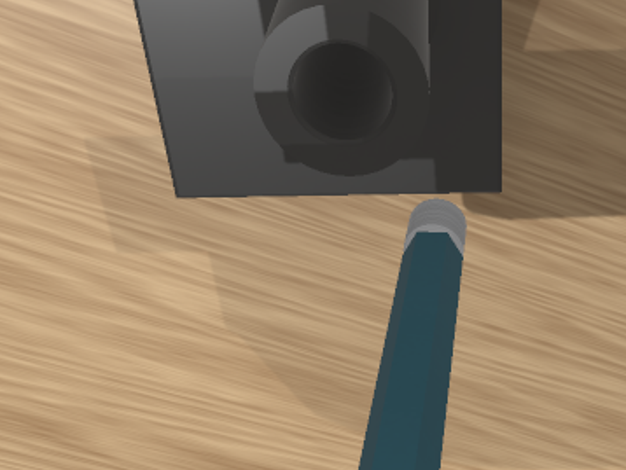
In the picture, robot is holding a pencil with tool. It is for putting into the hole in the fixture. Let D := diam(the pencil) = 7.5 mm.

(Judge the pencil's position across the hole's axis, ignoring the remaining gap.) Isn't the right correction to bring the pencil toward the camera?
Yes

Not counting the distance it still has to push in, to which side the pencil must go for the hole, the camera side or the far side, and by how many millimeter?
To the camera side, 8.8 mm.

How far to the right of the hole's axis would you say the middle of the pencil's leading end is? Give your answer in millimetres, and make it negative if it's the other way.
13.5

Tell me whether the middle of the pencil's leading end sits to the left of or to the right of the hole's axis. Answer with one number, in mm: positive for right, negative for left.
13.5

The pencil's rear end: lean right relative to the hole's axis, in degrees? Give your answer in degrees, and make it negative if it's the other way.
-4.9

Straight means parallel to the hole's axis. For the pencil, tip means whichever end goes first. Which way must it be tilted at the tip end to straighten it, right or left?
left
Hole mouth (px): [342, 94]
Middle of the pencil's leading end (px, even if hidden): [438, 221]
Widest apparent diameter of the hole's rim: 103 px
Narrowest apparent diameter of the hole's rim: 93 px
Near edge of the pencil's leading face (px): [440, 202]
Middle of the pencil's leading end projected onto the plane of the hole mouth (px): [436, 166]
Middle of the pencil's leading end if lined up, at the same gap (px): [334, 146]
